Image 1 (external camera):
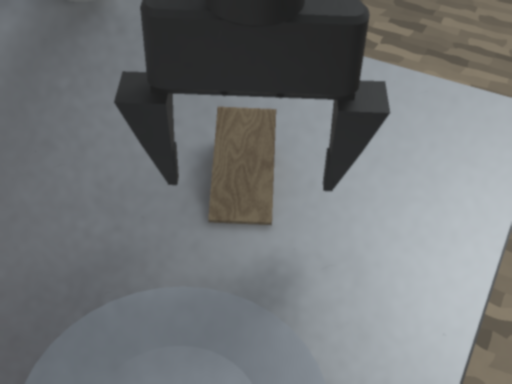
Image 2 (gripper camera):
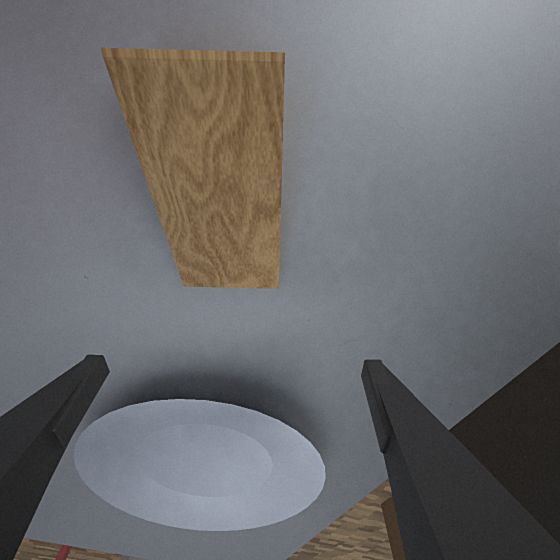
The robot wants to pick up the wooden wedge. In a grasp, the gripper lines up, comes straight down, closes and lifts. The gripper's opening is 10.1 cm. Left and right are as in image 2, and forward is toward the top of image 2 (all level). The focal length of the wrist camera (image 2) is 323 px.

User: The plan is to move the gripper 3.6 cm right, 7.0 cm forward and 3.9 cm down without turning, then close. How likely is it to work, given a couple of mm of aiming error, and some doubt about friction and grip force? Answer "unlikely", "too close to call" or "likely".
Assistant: unlikely
